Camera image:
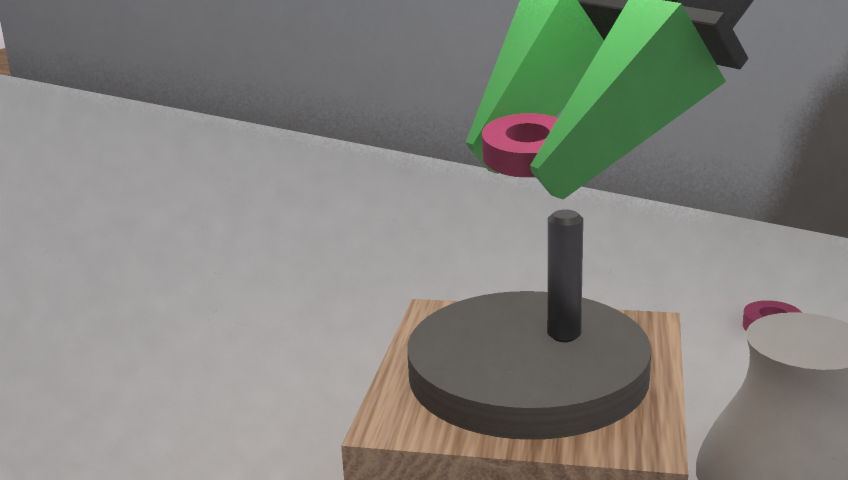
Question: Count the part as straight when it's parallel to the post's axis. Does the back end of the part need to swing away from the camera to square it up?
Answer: Yes

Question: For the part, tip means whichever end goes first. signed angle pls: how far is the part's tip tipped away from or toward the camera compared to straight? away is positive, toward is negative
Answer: +9°

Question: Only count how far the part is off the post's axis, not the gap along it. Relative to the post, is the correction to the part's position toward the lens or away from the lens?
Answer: Away from the lens

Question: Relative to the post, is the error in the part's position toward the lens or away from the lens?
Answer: Toward the lens

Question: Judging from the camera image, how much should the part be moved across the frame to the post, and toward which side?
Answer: 14.4 mm toward the right

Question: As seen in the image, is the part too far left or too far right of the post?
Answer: Too far left
